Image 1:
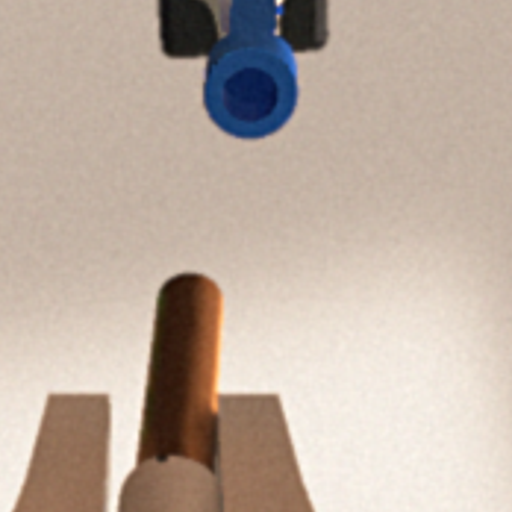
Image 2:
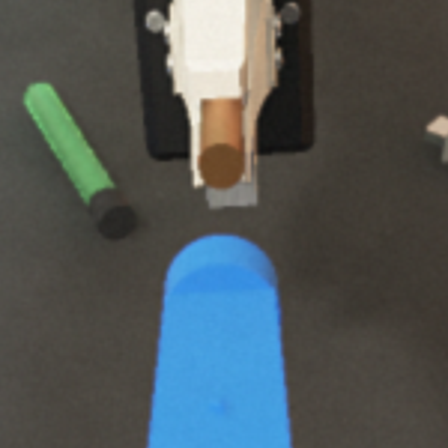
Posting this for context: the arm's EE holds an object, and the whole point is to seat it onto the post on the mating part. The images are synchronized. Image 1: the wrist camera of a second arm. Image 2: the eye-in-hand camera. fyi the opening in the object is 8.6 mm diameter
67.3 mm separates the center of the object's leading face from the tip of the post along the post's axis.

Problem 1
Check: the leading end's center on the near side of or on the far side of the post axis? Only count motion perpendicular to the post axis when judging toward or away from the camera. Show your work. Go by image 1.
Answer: Image 1: leading end at (250, 95), post at (190, 302)
Image 2: leading end at (222, 288), post at (221, 166)
Let g be the gap along the axis, d the offset away from image 1's camera, and s the offset to the right in image 1
s ≈ 6.2 mm
In image 1 it looks 32.3 mm out along the axis: 0.47 g - 0.88 d + 0.03 s = 32.3
In image 2 it looks 0.2 mm across the axis (right is positive): -0.99 d - 0.11 s = 0.2
Solving: g = 66.7 mm, d = -0.9 mm
Final answer: Near side

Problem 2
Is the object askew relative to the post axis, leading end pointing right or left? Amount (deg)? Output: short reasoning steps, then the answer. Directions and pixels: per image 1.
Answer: Leading end at (250, 95)
30 mm back along its center line: (252, 31)
If it were straight, that would be at (252, 31)
The difference has a component of 0.0 px left
At about 5.93 px/mm, that's 0.0 / 5.93 = 0.0 mm
Its back end leans asin(0.0 / 30) = 0° that way
Final answer: 0°
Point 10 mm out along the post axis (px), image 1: (193, 264)
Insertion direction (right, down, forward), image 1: [-0.06, 0.56, -0.83]
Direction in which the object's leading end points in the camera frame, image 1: [-0.06, 0.56, -0.83]
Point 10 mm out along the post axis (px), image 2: (221, 186)
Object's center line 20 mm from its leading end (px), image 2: (221, 353)
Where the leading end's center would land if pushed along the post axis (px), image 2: (222, 129)
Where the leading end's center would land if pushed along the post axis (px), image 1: (243, 299)
